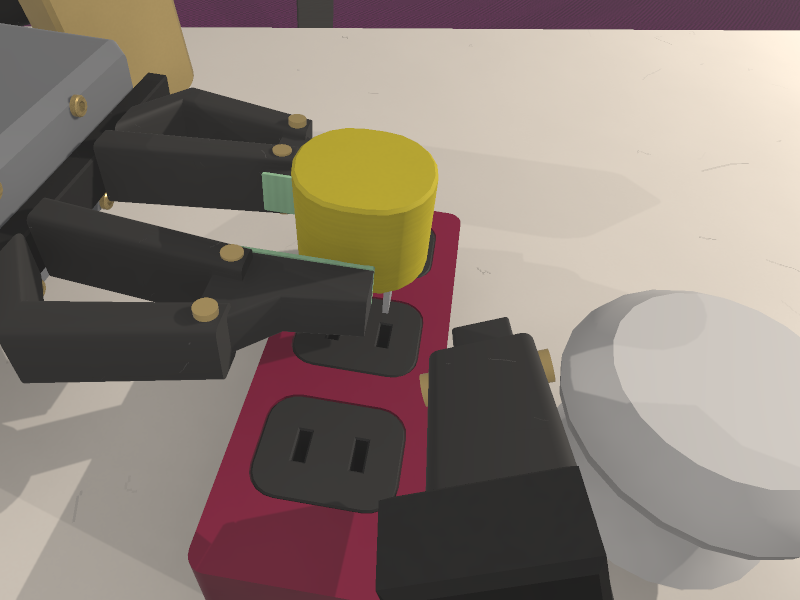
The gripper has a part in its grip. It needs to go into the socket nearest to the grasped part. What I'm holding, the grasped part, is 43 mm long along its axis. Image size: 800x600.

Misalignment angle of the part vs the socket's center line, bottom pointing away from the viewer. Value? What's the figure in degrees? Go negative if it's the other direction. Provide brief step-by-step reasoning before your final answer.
If it were straight, the part would be seen about 43° from end-on
It's seen about 38° from end-on
Its upper end leans 43 - 38 = 5° toward the viewer, so its bottom points away from the viewer
So: +5

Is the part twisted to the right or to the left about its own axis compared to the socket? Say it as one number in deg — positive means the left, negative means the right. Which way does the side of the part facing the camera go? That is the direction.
-1

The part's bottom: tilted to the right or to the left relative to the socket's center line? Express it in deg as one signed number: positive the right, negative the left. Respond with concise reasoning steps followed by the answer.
Bottom at (361, 300)
30 mm back along its center line: (364, 213)
If it were straight, that would be at (367, 205)
The difference has a component of 3.1 px to the left
At about 4.68 px/mm, that's 3.1 / 4.68 = 0.7 mm
Its upper end leans asin(0.7 / 30) = 1° that way, so its bottom points to the right
So: +1

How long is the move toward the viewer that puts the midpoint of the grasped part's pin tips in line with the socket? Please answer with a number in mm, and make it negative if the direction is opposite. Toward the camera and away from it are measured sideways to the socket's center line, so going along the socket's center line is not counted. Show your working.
Bottom at (361, 300), socket at (359, 331)
Gap along the axis ≈ 7.7 mm
Pushed straight in, it lands at (360, 320)
Its miss has a component of 10.6 px away from the viewer
Scale that way ≈ 2.94 px/mm
Offset = 10.6 / 2.94 = 3.6 mm
So: +3.6

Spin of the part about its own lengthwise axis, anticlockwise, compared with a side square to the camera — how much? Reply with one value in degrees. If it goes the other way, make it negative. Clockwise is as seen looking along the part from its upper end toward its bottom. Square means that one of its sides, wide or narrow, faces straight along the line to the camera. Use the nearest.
-8
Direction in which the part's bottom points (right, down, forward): [-0.07, 0.62, 0.78]
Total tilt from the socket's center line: 5°
